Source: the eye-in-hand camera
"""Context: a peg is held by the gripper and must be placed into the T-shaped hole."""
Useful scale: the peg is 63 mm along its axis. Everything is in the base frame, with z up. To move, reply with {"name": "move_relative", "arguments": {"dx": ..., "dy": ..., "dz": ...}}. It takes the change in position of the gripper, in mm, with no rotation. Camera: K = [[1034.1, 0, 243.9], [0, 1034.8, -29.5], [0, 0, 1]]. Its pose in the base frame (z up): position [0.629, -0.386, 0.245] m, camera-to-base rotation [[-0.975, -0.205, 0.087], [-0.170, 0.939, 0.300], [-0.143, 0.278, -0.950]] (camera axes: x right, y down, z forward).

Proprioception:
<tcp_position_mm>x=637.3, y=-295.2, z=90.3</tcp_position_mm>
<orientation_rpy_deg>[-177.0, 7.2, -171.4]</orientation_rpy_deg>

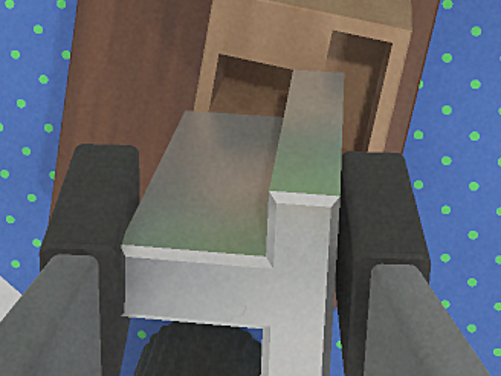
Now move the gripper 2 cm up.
{"name": "move_relative", "arguments": {"dx": 0.0, "dy": 0.0, "dz": 20.0}}

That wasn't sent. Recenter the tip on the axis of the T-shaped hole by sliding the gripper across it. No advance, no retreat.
{"name": "move_relative", "arguments": {"dx": -4.6, "dy": -8.6, "dz": 0.0}}
